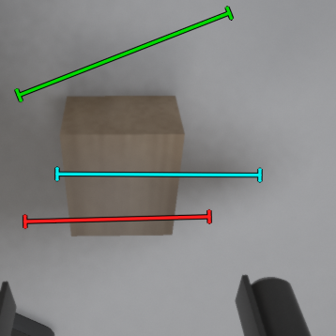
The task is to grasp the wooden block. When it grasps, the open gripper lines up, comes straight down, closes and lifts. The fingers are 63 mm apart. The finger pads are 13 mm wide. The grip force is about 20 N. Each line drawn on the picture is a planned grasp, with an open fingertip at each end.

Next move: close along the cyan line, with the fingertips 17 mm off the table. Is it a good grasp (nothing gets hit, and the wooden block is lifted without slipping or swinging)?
Yes.
